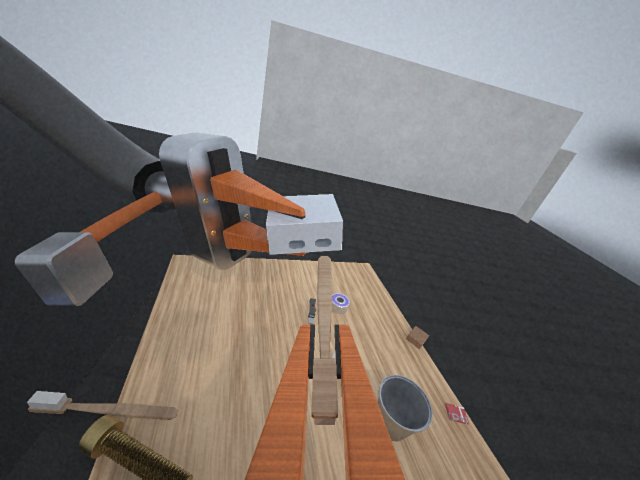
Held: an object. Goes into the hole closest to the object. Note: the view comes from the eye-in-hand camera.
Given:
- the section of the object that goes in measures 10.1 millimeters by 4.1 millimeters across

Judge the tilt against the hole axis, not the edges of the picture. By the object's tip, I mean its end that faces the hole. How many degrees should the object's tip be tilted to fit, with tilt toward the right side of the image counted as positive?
-6.5°
